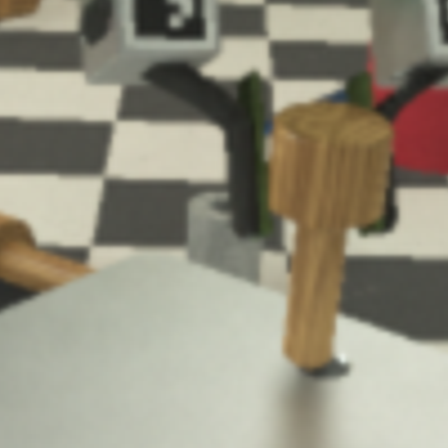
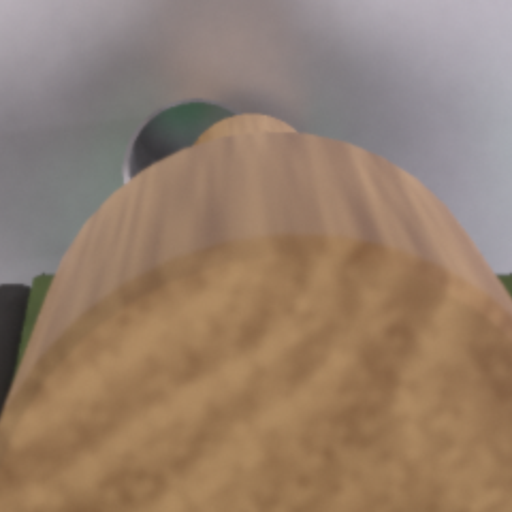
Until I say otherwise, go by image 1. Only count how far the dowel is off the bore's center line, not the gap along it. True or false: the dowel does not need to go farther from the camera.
False

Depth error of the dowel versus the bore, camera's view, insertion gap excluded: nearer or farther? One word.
nearer

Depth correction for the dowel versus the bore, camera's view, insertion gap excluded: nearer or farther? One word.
farther

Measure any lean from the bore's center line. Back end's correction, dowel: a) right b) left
b

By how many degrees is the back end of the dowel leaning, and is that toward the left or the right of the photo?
3°, toward the right.

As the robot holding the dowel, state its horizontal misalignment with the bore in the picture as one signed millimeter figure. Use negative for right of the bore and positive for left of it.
+3.3 mm

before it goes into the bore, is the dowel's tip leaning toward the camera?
no

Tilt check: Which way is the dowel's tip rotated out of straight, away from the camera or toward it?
The tip is rotated 3° away from the camera.

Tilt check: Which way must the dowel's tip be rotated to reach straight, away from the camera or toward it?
The tip must be rotated 3° toward the camera.
